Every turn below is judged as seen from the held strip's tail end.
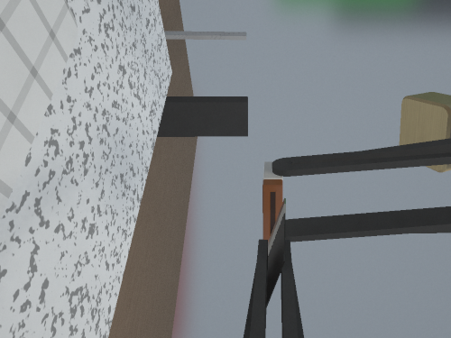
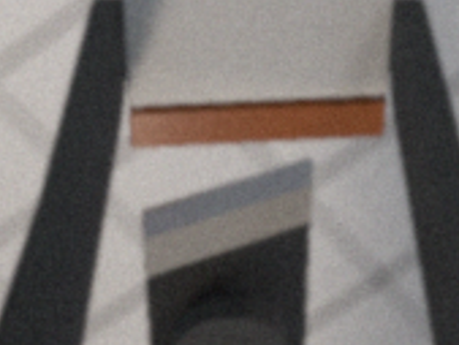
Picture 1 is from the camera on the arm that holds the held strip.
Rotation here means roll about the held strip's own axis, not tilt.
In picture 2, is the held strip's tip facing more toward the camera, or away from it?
toward

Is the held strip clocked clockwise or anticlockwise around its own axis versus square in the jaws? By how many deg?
clockwise, 17°

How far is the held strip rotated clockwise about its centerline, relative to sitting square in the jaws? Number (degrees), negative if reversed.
+17
